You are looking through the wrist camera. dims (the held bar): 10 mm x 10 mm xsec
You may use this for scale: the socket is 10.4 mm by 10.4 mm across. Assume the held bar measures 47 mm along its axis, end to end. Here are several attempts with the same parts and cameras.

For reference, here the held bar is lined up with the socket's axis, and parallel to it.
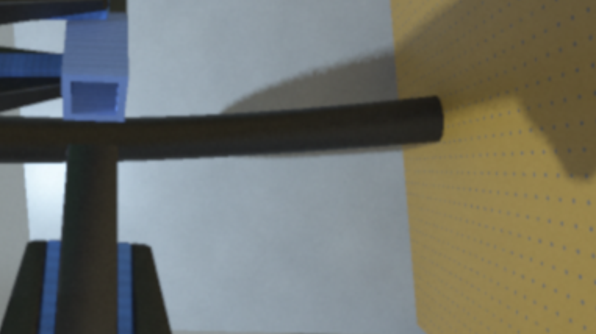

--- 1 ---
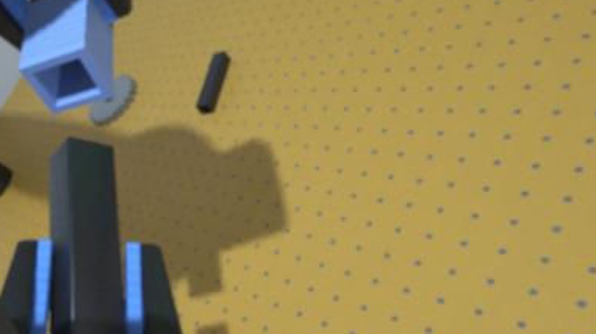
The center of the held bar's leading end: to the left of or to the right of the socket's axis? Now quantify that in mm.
3.7 mm right
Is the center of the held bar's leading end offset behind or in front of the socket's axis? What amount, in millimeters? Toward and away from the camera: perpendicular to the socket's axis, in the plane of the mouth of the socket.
6.2 mm behind
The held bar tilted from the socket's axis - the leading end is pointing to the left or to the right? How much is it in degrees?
4 deg left
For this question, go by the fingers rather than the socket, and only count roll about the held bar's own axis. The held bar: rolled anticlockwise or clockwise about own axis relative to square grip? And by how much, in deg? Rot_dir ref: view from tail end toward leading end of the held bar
25 deg clockwise

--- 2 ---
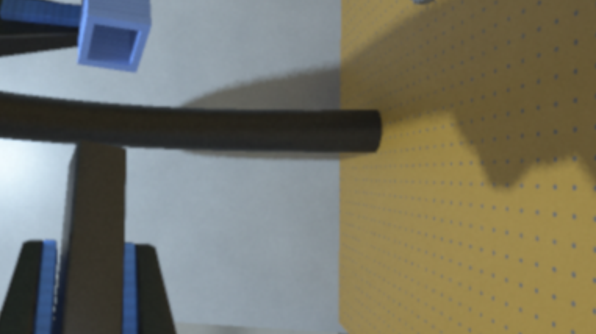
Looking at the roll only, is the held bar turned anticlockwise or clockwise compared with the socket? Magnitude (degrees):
4 deg clockwise
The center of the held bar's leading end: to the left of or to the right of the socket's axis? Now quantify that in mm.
3.0 mm left
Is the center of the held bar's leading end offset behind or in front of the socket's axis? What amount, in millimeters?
4.4 mm behind
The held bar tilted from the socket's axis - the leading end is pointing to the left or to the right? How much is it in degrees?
1 deg right
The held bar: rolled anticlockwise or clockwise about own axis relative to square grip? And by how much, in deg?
12 deg clockwise

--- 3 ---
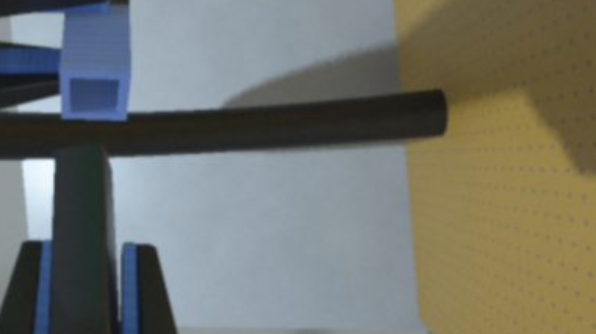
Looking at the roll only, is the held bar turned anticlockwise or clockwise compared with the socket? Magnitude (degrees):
15 deg anticlockwise
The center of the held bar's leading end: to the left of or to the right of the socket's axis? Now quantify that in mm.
1.7 mm left
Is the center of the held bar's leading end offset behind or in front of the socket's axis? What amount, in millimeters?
5.5 mm behind
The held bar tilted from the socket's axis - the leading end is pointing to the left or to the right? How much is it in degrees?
2 deg left
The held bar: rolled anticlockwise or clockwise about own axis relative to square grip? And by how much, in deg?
15 deg anticlockwise

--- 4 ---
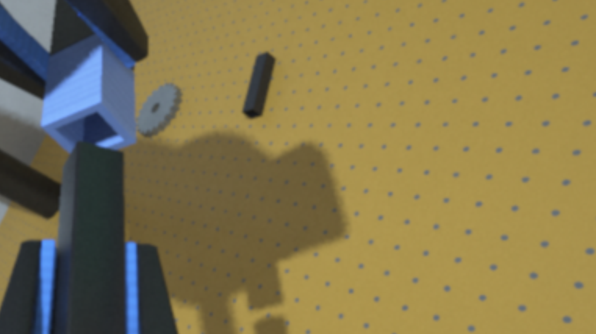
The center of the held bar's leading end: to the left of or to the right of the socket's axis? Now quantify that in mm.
0.9 mm right
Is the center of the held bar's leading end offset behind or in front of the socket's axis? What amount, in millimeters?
1.4 mm behind
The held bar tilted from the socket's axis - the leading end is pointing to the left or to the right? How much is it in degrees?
0 deg
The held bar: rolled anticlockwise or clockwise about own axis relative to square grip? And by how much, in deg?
19 deg clockwise

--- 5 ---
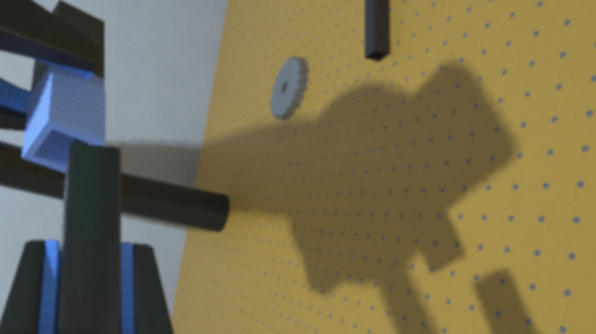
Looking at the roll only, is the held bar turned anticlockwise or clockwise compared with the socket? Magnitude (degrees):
21 deg anticlockwise
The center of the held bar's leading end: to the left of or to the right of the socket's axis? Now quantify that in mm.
6.5 mm right
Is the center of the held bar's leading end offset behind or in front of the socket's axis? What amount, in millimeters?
9.5 mm in front
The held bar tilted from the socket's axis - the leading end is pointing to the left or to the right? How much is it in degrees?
1 deg right
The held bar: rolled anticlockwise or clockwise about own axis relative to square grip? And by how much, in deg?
7 deg clockwise

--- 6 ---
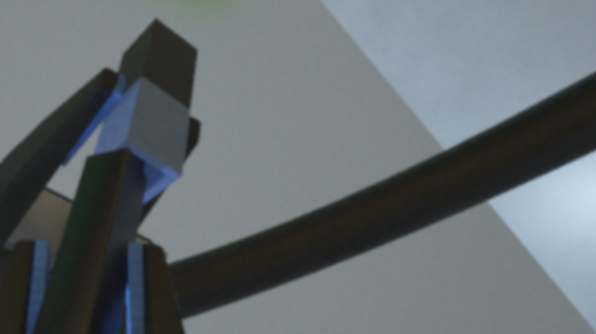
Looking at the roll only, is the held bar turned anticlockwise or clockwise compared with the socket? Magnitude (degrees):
29 deg clockwise
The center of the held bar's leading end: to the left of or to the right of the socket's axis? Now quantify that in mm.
3.6 mm left
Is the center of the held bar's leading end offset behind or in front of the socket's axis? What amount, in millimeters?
1.6 mm in front
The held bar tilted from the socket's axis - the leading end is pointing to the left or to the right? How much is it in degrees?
0 deg
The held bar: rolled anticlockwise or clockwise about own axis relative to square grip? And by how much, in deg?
29 deg anticlockwise

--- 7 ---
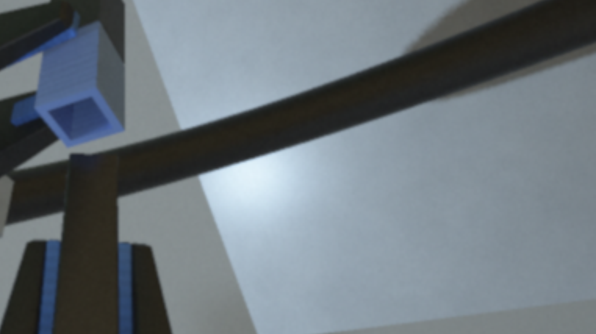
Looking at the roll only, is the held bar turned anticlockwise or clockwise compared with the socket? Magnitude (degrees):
28 deg clockwise
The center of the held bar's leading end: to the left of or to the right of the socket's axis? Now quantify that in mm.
3.2 mm right
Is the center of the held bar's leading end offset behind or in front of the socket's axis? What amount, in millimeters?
4.9 mm behind
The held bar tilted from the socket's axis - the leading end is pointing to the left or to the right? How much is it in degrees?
0 deg
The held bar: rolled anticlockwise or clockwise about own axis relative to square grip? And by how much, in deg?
0 deg
